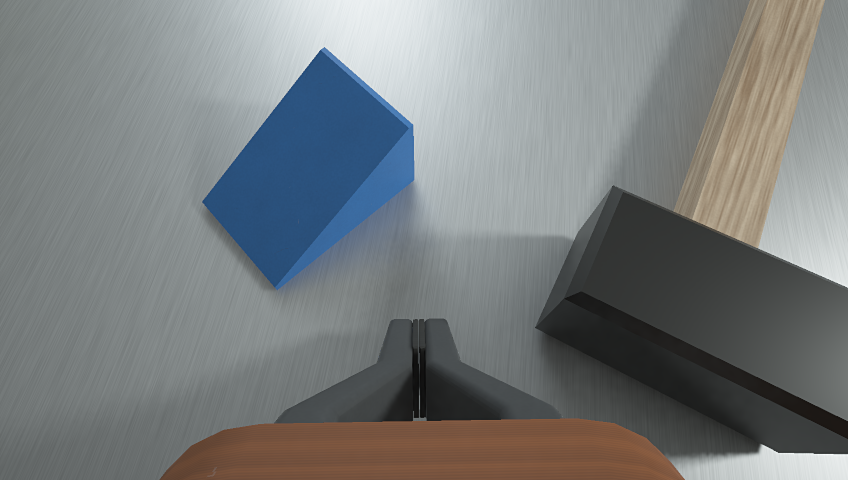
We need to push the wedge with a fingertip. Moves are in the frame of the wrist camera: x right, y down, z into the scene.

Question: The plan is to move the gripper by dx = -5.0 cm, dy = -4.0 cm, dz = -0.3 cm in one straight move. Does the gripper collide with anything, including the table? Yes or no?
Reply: No

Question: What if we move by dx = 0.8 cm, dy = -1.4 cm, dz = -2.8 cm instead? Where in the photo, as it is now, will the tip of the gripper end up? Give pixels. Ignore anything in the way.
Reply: (447, 322)

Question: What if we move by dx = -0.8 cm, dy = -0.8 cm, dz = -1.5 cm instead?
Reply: (390, 335)

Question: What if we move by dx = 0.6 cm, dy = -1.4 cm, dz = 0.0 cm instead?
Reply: (438, 306)
